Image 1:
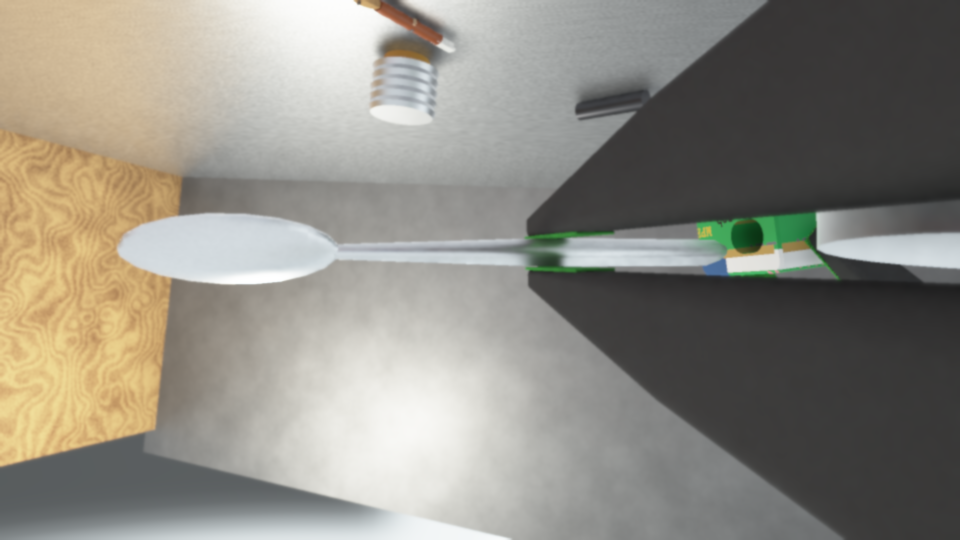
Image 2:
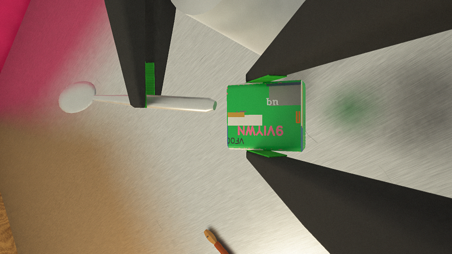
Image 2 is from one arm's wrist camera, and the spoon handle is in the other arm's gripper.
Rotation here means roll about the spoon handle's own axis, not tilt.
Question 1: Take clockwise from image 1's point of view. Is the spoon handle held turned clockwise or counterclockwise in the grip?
Counterclockwise
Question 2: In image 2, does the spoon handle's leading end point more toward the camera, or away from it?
Toward
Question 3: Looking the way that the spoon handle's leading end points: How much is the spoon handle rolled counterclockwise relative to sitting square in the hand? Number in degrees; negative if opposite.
28.0
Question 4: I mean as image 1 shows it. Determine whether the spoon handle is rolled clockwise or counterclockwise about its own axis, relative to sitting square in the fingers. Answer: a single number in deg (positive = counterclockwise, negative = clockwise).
28.0
